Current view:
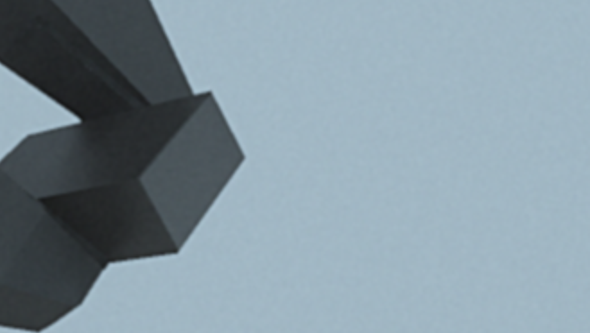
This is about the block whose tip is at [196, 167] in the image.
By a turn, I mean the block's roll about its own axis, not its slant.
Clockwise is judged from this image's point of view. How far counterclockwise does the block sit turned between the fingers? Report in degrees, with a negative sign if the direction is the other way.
-7
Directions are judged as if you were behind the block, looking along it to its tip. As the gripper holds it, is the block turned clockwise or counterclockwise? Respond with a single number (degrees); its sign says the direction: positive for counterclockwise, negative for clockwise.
7
